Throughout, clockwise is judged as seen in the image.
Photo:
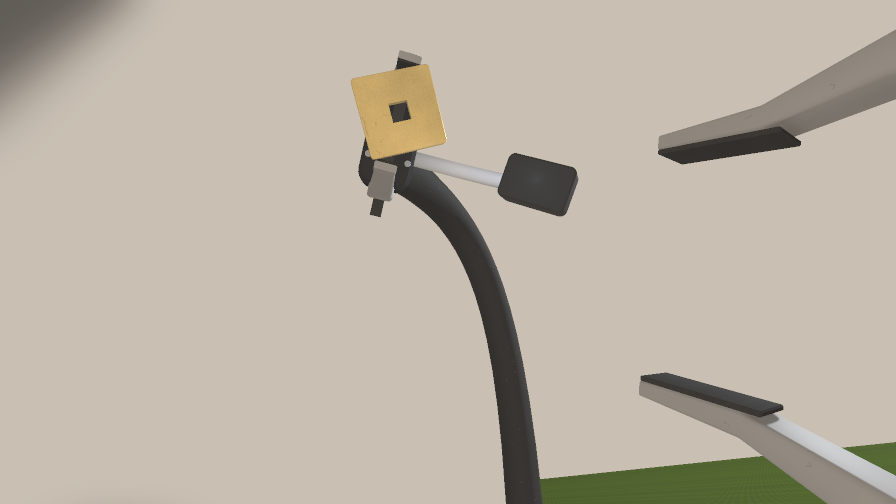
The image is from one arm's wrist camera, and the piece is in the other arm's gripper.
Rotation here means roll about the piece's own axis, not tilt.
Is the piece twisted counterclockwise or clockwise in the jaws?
Counterclockwise
